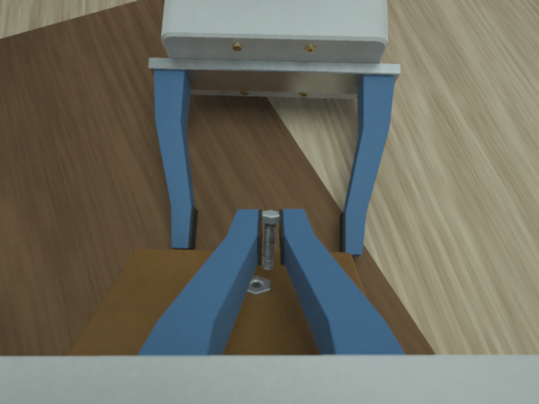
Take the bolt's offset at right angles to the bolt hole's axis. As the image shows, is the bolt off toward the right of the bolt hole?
Yes
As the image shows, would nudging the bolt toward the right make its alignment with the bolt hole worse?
Yes
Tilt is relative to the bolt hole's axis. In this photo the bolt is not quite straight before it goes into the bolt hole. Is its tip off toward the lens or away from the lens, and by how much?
Toward the lens, 3.5°
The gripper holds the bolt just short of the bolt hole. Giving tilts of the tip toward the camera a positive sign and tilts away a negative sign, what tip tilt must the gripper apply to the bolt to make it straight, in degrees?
-3.5°
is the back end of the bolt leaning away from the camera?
yes
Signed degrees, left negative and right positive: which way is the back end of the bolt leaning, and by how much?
+2.2°
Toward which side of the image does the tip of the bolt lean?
Left
